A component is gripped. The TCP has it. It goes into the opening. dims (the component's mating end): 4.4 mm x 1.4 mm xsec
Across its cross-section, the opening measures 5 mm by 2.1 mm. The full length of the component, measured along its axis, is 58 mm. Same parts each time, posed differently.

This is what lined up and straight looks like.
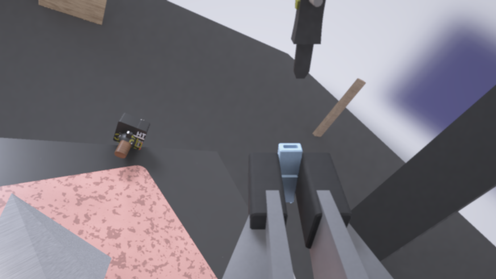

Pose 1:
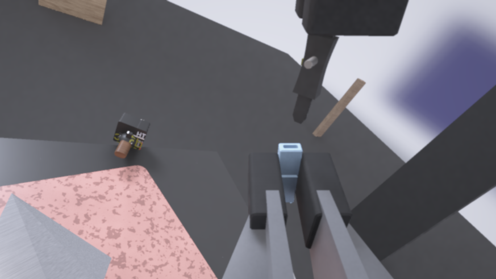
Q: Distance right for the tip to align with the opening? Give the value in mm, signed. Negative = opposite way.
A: -1.2

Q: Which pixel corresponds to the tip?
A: (297, 122)
